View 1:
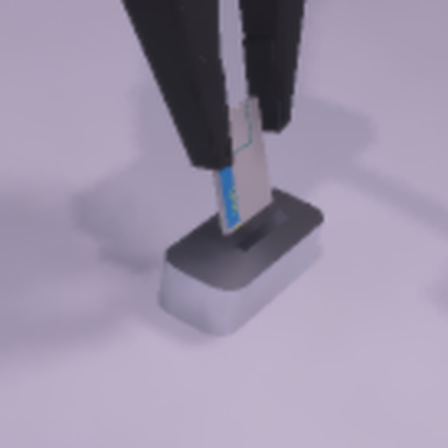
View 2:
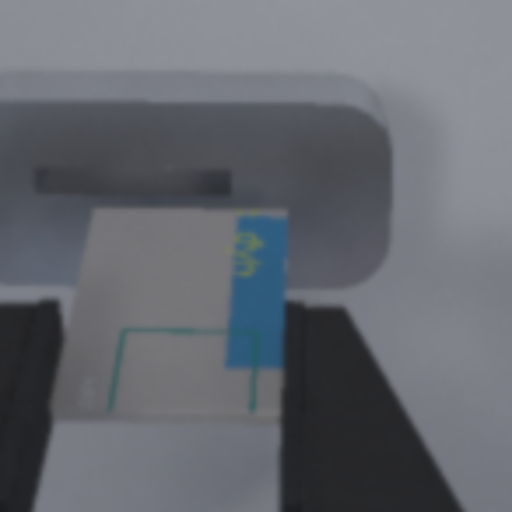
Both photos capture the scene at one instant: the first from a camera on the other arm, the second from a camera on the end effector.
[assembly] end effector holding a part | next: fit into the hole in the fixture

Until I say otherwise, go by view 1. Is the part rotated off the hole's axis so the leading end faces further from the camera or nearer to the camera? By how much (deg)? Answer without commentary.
9.0 degrees nearer
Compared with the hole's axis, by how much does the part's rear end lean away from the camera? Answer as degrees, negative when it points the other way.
9.0
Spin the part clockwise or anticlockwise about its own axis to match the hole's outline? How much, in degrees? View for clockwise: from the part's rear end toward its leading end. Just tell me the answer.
0.0 degrees
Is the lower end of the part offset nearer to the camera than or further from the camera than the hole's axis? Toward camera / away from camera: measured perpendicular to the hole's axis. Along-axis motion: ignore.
Nearer
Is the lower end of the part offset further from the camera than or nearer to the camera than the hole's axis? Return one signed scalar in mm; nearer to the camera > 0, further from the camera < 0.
7.1
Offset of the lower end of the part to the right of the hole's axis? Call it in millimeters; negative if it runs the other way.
-4.8
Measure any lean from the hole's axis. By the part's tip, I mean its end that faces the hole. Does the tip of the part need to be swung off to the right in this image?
No.
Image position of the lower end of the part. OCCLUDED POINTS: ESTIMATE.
(248, 217)
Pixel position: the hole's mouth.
(262, 231)
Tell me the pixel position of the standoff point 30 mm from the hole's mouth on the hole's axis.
(280, 141)
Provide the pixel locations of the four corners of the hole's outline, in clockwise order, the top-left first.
(234, 246), (278, 211), (289, 216), (245, 251)
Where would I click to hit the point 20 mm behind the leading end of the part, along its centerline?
(238, 150)
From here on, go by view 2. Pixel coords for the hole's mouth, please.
(132, 181)
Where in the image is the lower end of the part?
(191, 214)
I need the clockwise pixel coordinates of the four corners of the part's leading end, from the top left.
(94, 206), (288, 209), (288, 222), (95, 219)
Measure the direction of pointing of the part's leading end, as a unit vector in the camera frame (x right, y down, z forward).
[0.02, -0.62, 0.78]
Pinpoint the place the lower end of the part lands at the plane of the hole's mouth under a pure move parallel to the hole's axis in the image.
(197, 192)
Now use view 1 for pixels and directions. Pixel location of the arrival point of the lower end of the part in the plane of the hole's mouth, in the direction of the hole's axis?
(243, 240)
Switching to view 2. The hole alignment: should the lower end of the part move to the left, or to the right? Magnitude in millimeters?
8.4 mm left
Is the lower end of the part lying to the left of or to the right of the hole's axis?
Right
